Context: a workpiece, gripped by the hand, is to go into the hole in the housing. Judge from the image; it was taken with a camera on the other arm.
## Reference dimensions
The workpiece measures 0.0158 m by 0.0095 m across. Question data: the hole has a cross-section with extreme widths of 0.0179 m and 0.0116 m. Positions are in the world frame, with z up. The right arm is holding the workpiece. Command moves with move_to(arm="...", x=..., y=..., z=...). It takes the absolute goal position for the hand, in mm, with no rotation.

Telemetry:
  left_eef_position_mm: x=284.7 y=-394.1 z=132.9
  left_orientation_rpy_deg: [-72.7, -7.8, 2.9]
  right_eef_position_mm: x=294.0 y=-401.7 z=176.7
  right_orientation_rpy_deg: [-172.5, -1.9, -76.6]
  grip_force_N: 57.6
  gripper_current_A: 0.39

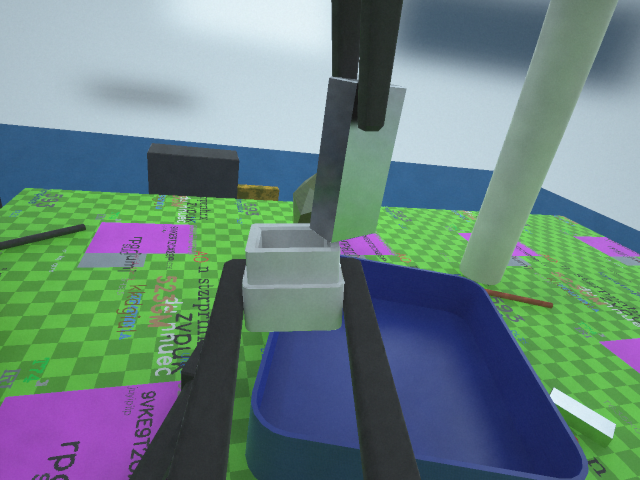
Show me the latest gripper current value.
0.39 A
